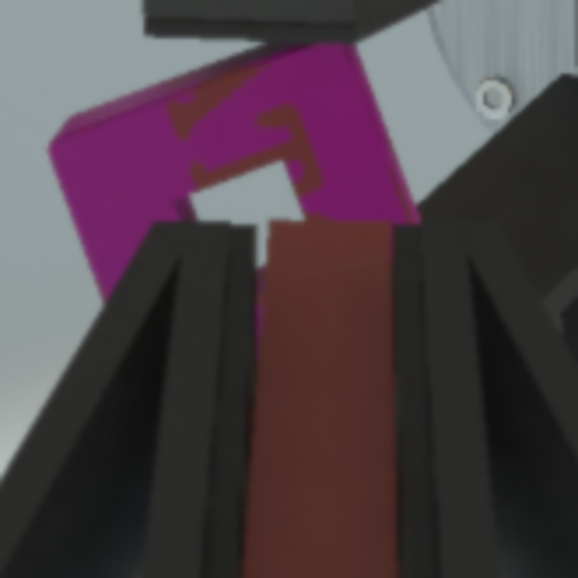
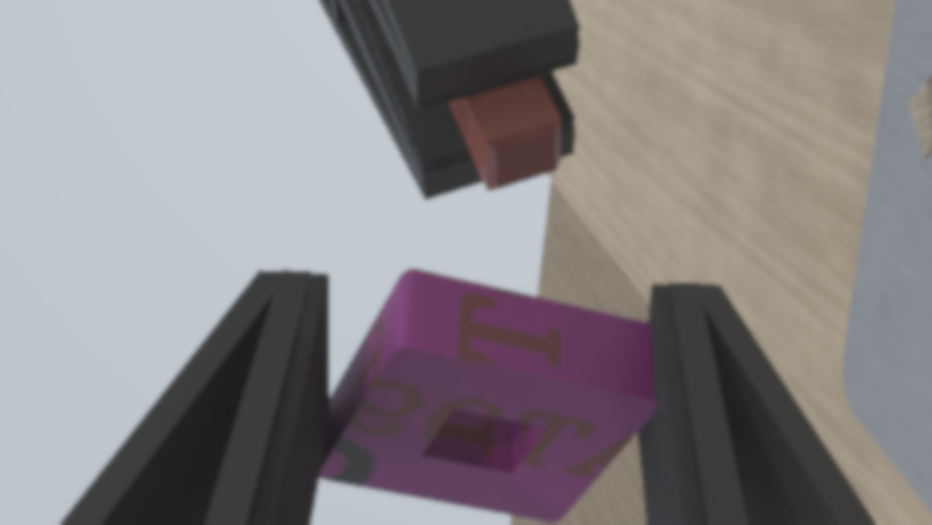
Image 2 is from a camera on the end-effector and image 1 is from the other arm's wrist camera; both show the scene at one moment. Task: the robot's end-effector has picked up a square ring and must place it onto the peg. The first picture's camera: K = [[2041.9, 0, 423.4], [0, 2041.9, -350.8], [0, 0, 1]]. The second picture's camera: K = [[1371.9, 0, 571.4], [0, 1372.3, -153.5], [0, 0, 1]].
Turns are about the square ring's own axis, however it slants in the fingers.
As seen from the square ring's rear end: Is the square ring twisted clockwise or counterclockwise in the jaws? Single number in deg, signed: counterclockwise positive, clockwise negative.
-19
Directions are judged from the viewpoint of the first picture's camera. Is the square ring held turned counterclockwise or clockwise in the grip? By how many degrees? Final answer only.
19 degrees counterclockwise
